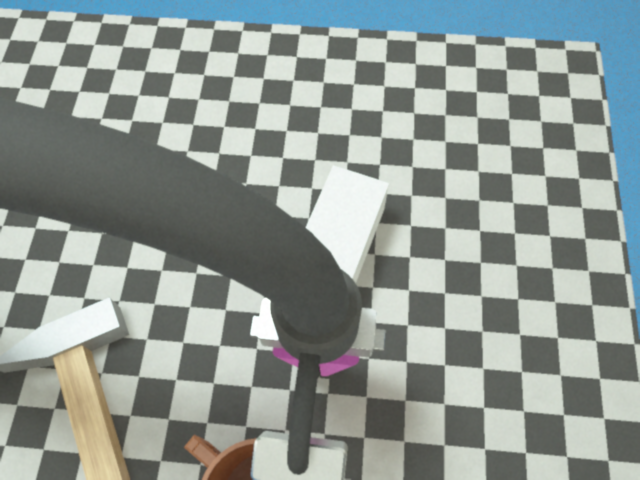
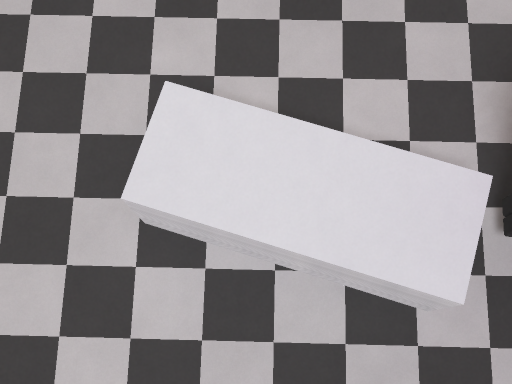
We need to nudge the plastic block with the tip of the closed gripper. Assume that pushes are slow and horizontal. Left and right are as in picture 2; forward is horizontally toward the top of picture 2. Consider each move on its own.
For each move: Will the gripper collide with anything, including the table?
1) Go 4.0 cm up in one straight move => No
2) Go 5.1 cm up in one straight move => No
